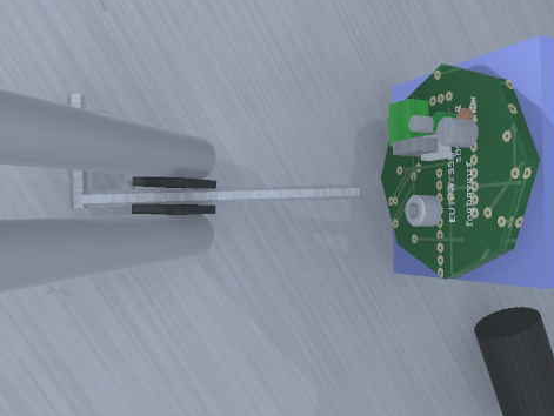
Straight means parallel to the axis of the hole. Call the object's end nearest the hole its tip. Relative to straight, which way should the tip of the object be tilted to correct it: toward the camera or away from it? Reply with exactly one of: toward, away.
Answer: away
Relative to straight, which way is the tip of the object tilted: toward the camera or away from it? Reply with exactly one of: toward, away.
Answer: toward
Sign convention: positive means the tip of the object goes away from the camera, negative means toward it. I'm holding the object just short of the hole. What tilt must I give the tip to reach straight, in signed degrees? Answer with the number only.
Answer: 11
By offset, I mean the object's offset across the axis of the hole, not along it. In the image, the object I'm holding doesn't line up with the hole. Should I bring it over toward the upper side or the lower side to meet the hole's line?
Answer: lower
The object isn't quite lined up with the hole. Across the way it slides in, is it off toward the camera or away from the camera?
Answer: away
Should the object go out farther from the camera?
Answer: No
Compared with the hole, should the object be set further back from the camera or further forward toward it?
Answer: Further forward
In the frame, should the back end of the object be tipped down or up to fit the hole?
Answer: up
